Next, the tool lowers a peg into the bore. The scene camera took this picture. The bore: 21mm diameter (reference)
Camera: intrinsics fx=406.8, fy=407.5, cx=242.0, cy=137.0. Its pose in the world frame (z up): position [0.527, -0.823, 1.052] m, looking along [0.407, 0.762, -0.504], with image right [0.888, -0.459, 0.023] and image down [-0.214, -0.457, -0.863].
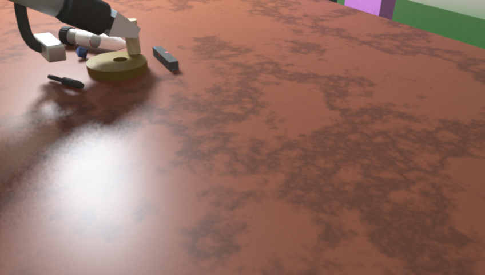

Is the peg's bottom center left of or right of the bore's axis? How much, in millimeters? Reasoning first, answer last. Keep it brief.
Bottom at (134, 52), bore at (120, 59)
Gap along the axis ≈ 2.5 mm
Pushed straight in, it lands at (134, 54)
Its miss has a component of 14.7 px right
Scale that way ≈ 0.67 px/mm
Offset = 14.7 / 0.67 = 21.9 mm
So: Right, 21.9 mm

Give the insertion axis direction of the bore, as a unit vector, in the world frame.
[0.00, 0.00, -1.00]

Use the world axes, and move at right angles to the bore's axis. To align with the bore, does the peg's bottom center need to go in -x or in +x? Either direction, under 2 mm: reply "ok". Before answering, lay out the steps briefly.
Move right ≈ -21.8 mm, along [0.98, -0.20, 0.00]
Move away from the camera ≈ -19.0 mm, along [0.20, 0.98, 0.00]
x: -21.8 × 0.98 + -19.0 × 0.2 = -25.2 mm
So: -x

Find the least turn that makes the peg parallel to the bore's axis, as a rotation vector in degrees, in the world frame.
[3, 1, 0]
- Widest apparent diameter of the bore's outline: 14 px
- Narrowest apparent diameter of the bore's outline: 5 px
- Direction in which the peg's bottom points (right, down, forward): [0.01, 0.89, 0.46]
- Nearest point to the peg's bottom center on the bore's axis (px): (119, 57)
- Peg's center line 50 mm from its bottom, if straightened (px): (130, 20)
